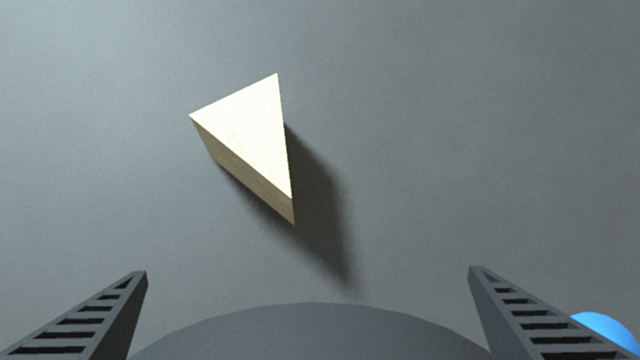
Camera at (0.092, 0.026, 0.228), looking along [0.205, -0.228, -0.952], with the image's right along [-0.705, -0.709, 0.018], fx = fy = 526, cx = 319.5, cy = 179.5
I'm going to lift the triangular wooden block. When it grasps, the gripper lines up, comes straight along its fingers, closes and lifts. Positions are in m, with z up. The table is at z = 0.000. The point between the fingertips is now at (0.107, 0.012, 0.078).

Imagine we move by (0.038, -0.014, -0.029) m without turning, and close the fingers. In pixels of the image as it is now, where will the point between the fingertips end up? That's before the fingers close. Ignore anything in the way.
(261, 181)

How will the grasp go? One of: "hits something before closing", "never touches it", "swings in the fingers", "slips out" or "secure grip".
never touches it

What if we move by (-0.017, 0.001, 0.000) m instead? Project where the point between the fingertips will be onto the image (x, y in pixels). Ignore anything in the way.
(349, 323)

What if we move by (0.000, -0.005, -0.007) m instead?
(321, 265)

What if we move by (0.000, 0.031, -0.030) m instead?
(240, 355)
